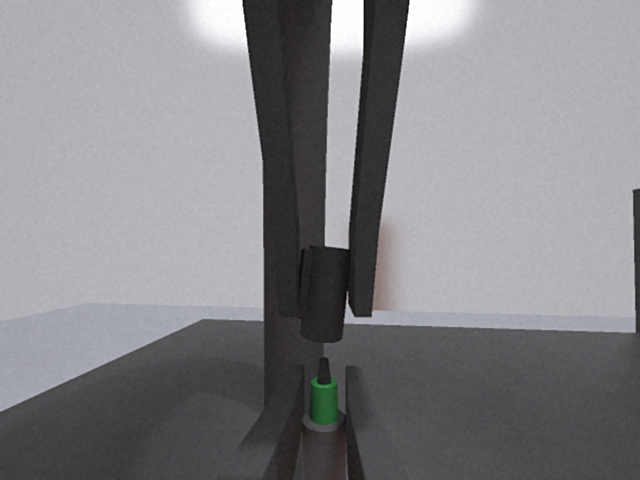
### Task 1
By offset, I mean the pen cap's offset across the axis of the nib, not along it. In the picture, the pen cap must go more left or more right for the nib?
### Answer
More right

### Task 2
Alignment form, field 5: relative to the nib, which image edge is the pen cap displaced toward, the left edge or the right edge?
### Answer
Left edge

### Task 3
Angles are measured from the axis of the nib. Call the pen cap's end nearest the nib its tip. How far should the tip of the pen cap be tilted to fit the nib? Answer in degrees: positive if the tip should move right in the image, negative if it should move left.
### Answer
+6°

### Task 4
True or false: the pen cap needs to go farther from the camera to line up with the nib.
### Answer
False

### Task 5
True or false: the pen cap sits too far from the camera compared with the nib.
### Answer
True

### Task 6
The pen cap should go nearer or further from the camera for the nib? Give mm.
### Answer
Nearer, 1.2 mm.
